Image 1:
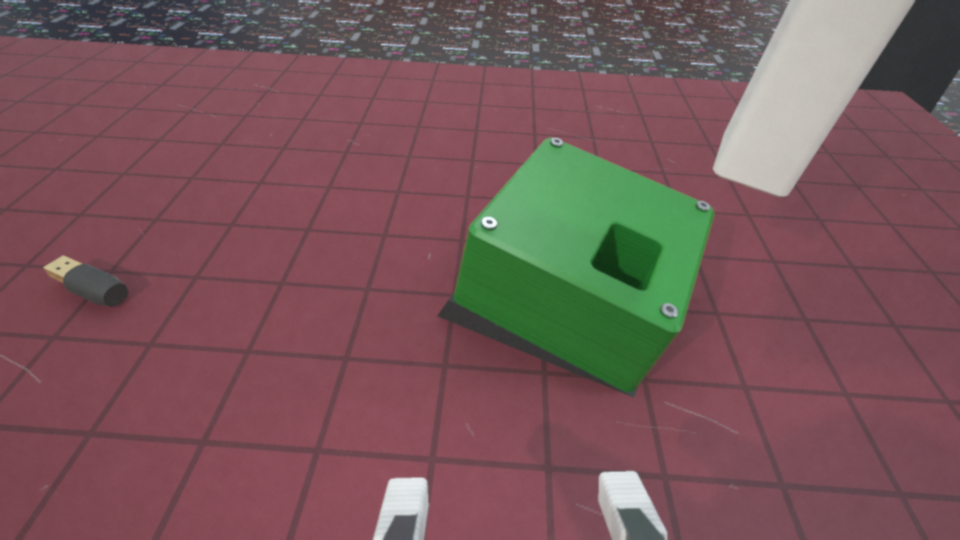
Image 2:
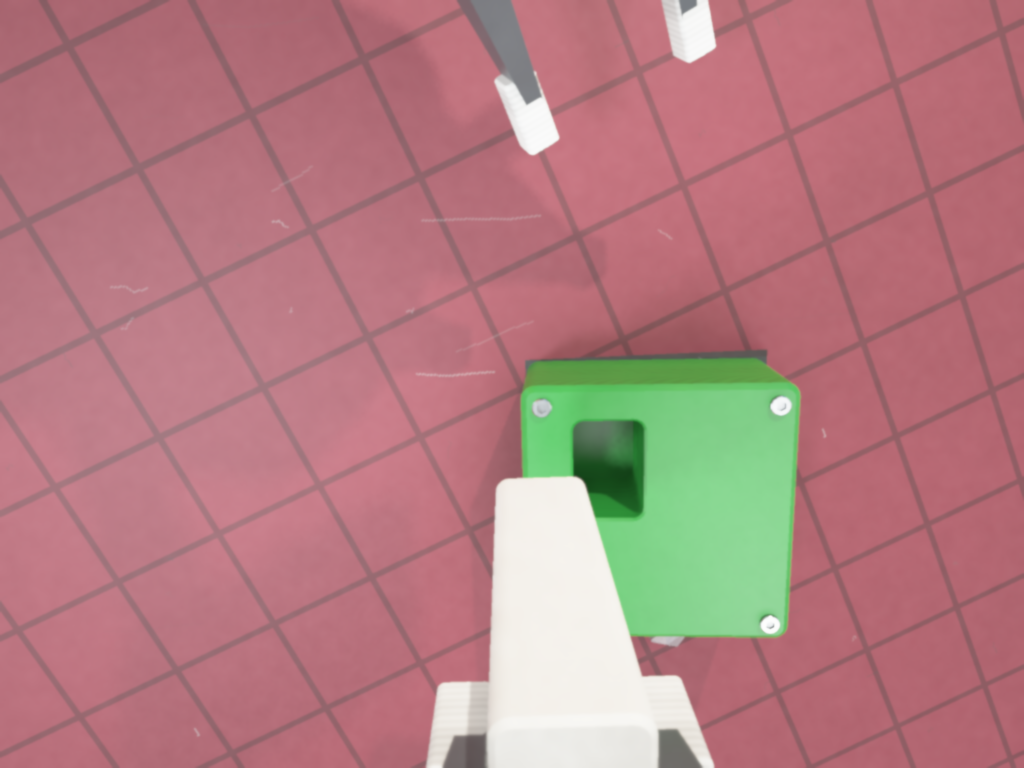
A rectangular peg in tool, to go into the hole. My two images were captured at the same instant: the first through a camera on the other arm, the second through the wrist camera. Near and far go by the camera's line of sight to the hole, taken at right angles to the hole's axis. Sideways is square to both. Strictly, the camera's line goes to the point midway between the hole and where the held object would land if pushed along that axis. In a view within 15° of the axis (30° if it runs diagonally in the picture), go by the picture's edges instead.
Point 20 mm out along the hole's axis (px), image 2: x=613, y=498

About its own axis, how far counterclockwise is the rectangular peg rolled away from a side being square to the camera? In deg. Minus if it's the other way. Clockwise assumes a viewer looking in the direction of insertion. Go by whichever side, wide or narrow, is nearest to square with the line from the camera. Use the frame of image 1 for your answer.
+7
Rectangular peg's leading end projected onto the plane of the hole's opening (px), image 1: x=676, y=277
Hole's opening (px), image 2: x=608, y=470
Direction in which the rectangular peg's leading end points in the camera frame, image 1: [-0.11, 0.71, 0.70]
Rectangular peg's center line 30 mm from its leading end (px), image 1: x=818, y=47
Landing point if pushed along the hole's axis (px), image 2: x=546, y=468
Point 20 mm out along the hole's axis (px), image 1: x=654, y=207

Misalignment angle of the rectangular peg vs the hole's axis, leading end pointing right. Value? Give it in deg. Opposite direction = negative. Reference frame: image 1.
+4

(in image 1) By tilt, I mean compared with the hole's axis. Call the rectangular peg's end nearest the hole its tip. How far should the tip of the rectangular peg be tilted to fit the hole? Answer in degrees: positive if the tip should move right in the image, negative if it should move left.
-4°
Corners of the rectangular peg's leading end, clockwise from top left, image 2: x=500, y=481, x=580, y=479, x=581, y=590, x=503, y=593
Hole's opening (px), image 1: x=628, y=253
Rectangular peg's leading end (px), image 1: x=753, y=163

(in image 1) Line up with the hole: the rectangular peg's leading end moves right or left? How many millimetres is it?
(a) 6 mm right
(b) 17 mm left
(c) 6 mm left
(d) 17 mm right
b
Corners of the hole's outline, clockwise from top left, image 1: x=613, y=219, x=664, y=243, x=645, y=292, x=589, y=265
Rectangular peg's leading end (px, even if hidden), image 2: x=541, y=537
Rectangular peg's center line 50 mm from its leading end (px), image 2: x=557, y=681

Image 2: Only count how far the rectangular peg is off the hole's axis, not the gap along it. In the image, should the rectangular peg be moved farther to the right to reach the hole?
Yes

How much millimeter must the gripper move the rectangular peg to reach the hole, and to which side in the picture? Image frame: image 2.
17 mm to the right
